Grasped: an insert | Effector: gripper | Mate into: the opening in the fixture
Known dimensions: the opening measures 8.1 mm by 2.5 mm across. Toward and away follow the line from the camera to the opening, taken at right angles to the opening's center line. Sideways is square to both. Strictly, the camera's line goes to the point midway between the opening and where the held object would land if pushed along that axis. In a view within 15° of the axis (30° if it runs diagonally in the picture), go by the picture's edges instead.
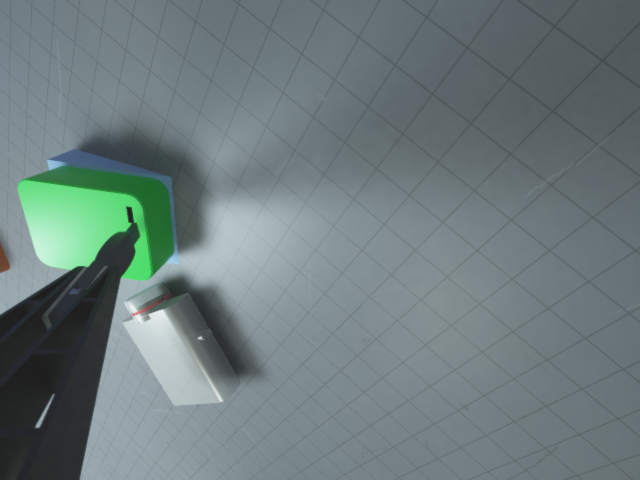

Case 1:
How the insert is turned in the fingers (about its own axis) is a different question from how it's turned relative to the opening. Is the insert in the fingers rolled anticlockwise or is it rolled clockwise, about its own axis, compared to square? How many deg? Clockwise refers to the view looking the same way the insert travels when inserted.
0 degrees
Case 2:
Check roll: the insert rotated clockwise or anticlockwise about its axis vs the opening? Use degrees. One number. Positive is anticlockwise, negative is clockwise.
5
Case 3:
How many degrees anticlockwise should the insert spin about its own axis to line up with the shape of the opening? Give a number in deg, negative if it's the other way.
-5
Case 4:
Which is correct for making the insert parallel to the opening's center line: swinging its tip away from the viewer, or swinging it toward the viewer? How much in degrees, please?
Toward, 8 degrees
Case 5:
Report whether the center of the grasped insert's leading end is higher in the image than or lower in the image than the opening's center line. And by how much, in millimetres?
Lower, 7 mm
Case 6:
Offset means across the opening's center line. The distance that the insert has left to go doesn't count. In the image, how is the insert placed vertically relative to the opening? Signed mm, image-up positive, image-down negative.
-7 mm
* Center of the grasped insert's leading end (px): x=136, y=229
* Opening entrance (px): x=130, y=215
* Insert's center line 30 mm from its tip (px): x=109, y=264
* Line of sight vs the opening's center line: 41 degrees
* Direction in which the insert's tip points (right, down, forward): [-0.08, -0.50, 0.86]
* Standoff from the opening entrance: 2 mm
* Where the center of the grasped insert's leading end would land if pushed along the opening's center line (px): x=139, y=227
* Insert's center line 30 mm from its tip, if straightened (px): x=93, y=260
